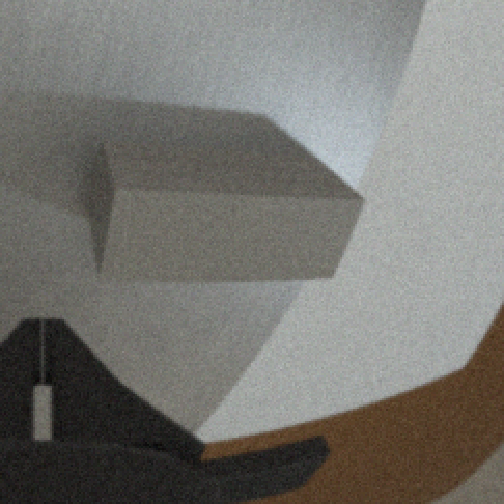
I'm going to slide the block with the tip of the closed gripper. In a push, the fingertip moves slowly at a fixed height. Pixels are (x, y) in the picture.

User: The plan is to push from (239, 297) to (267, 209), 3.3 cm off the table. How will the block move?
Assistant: It slides, and turns counterclockwise by about 25° (seen from above).
